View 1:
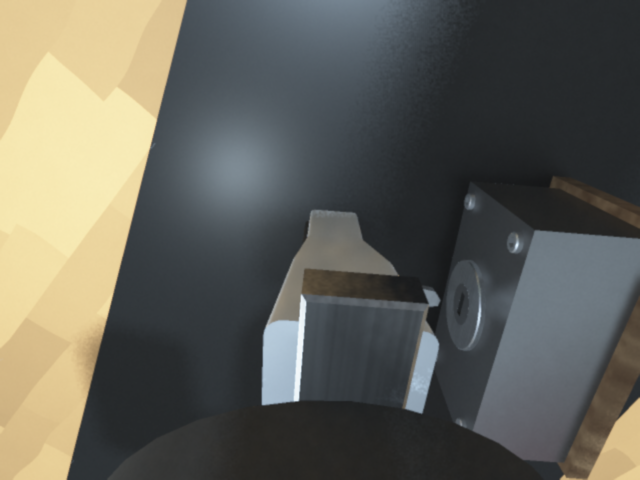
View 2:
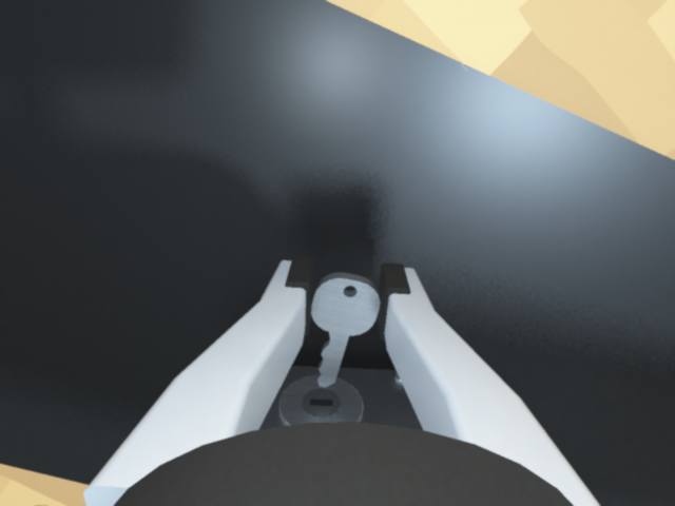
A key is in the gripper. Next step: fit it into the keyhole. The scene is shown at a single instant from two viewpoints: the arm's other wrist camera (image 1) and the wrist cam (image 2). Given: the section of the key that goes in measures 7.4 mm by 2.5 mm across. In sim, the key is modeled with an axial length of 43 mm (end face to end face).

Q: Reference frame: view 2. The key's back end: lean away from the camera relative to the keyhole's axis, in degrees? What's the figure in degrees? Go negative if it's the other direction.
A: -3
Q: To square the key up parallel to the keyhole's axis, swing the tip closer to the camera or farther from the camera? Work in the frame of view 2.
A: closer
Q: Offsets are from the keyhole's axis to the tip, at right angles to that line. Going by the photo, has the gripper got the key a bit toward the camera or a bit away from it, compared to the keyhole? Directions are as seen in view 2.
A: A bit away from the camera, 1 mm.
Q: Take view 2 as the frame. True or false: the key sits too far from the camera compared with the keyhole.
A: True
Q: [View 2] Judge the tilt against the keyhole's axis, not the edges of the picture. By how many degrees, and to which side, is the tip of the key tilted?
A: 10° to the left
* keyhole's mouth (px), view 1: (460, 304)
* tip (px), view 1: (437, 300)
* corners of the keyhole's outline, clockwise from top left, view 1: (462, 291), (465, 295), (459, 316), (457, 311)
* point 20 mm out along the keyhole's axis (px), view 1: (399, 299)
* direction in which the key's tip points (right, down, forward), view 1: [0.97, 0.22, 0.12]
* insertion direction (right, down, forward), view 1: [1.00, 0.08, 0.01]
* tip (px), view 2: (322, 384)
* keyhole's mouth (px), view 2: (321, 402)
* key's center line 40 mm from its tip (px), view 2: (350, 285)
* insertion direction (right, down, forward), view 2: [-0.06, 0.91, 0.41]
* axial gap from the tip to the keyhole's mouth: 7 mm
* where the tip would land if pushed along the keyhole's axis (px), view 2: (321, 400)
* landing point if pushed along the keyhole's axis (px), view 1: (460, 302)
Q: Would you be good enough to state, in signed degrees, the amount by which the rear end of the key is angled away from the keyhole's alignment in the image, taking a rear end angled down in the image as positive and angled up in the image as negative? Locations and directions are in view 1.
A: -7°
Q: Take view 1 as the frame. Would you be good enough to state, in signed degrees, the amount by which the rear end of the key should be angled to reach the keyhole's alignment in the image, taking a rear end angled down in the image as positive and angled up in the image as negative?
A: +7°
